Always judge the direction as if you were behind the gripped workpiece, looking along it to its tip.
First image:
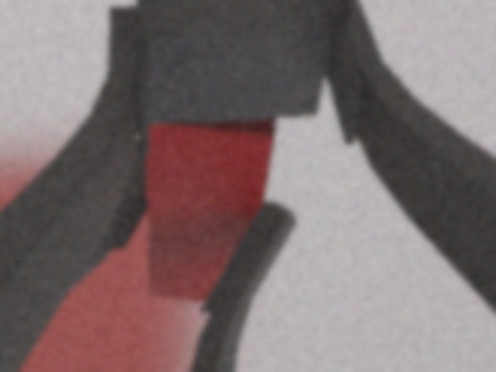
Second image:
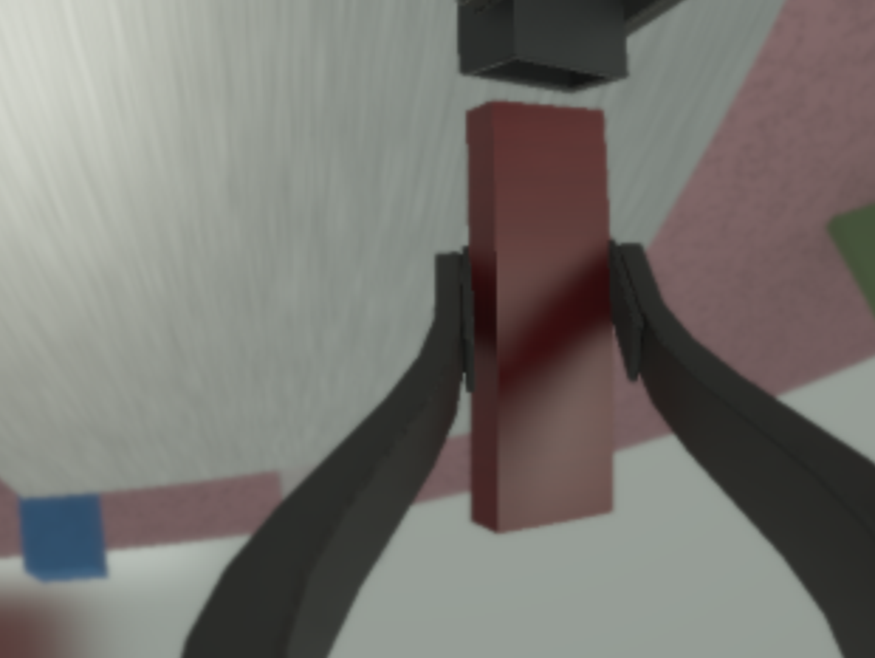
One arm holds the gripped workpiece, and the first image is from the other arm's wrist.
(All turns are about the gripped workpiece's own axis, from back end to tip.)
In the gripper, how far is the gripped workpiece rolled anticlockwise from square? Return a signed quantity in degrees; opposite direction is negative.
-26.8
